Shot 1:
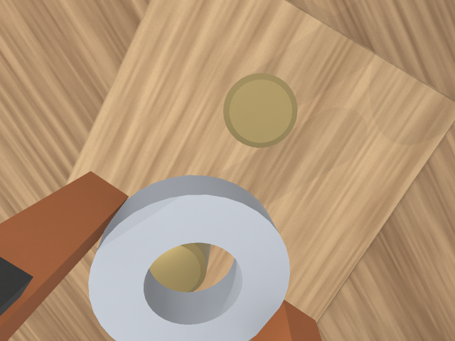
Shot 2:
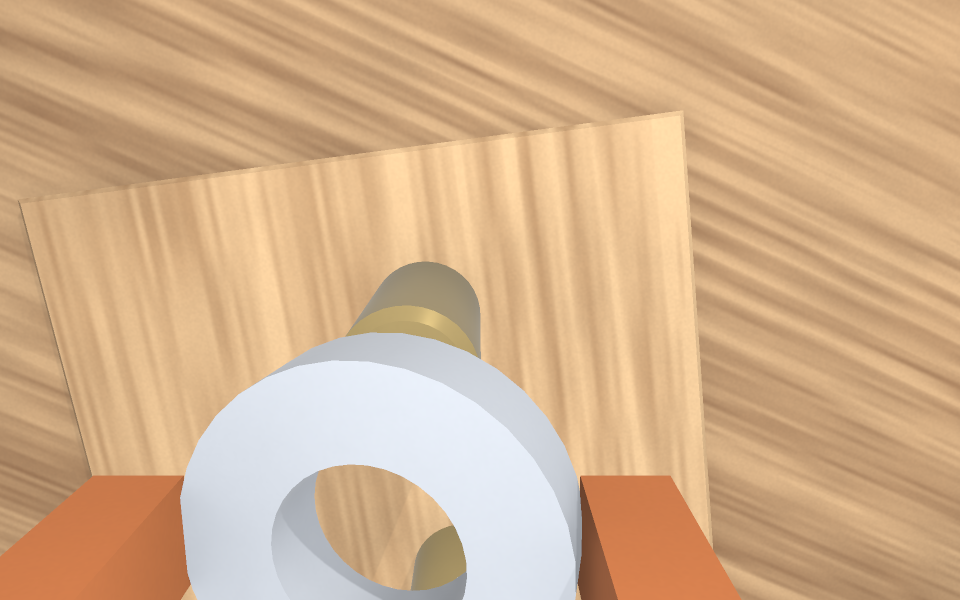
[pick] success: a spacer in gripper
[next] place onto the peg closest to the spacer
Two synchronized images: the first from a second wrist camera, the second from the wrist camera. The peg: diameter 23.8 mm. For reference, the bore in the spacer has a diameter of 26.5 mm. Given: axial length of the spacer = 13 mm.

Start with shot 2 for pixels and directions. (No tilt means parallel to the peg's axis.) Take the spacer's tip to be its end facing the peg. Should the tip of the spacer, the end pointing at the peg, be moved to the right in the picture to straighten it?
No
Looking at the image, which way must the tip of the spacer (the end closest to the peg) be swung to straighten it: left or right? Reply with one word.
left
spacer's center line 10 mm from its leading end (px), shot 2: [375, 546]
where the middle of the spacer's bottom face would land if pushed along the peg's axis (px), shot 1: [196, 237]
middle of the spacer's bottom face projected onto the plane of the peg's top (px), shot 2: [407, 469]
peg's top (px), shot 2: [406, 381]
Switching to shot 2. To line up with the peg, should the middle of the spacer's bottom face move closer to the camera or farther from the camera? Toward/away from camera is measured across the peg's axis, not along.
closer
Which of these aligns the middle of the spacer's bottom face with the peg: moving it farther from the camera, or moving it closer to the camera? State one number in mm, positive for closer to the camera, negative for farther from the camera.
14.6
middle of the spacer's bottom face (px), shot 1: [191, 256]
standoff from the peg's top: 13.0 mm
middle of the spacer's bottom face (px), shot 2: [399, 509]
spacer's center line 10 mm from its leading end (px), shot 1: [193, 277]
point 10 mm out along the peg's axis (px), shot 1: [166, 286]
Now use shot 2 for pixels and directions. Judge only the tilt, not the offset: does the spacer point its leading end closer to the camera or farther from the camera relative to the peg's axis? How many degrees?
3 deg closer
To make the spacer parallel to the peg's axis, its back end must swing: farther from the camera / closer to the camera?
closer
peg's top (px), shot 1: [172, 270]
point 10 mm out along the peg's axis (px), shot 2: [399, 403]
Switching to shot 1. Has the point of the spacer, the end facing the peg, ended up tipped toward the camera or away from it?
Toward the camera
